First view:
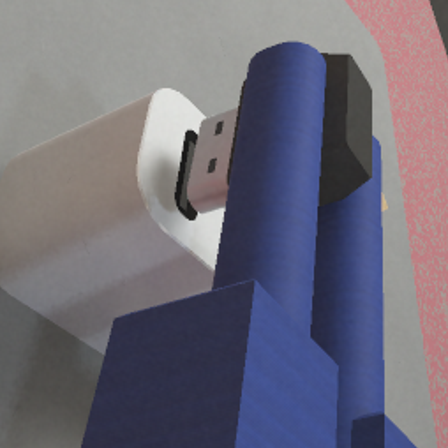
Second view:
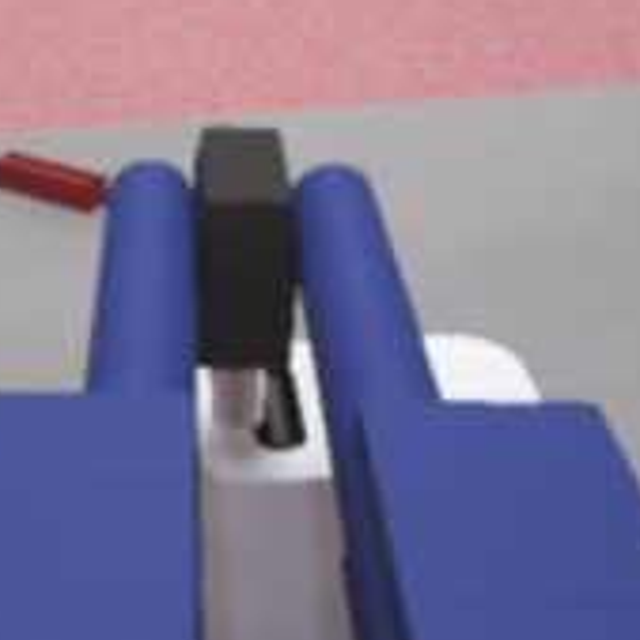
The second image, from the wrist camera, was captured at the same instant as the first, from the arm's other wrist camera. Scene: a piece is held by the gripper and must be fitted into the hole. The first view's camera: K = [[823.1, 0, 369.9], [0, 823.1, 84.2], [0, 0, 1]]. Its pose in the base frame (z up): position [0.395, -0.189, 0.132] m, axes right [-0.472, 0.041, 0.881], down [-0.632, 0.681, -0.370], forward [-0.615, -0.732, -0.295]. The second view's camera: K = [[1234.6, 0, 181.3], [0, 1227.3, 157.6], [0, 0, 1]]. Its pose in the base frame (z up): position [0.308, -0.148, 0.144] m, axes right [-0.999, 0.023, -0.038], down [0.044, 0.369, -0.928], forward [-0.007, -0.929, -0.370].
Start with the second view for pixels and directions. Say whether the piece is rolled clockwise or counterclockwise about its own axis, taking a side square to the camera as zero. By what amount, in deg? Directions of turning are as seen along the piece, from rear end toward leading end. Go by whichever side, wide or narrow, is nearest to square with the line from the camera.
Counterclockwise, 4°
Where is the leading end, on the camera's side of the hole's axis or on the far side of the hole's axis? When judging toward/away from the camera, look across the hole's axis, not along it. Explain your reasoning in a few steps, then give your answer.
The second view: leading end at (234, 381), hole at (275, 405)
The first view: leading end at (203, 165), hole at (191, 173)
Let g be the gap along the axis, d the offset away from the second view's camera, and s the offset to the right in the second view
s ≈ -6.0 mm
In the second view it looks 3.4 mm out along the axis: 0.84 g + 0.55 d + 0.01 s = 3.4
In the first view it looks -0.6 mm across the axis (down is positive): -0.6 d + 0.8 s = -0.6
Solving: g = 8.7 mm, d = -7.0 mm
So: Camera's side
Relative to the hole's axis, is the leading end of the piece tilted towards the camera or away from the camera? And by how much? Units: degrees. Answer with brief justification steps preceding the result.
If it were straight, the piece would be seen about 58° from end-on
It's seen about 56° from end-on
Its rear end leans 58 - 56 = 2° towards the camera, so its leading end points away from the camera
So: Away, 2°
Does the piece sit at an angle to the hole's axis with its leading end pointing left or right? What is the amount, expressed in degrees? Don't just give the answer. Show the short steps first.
Leading end at (234, 381)
30 mm back along its center line: (243, 191)
If it were straight, that would be at (229, 188)
The difference has a component of 14.4 px right
At about 7.54 px/mm, that's 14.4 / 7.54 = 1.9 mm
Its rear end leans asin(1.9 / 30) = 4° that way, so its leading end points left
So: Left, 4°
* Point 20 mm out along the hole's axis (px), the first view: (271, 140)
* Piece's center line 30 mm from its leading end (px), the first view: (339, 120)
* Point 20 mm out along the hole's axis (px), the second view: (274, 287)
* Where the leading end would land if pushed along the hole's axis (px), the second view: (235, 432)
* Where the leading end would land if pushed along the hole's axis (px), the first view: (167, 179)
